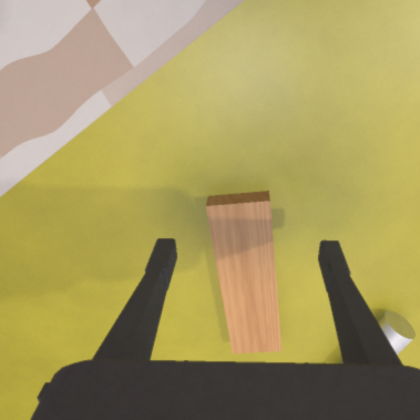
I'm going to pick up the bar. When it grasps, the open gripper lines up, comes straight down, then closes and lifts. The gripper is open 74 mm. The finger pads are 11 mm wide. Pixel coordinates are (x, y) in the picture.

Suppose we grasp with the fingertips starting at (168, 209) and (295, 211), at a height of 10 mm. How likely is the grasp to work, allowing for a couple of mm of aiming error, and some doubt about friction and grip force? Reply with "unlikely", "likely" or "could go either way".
likely
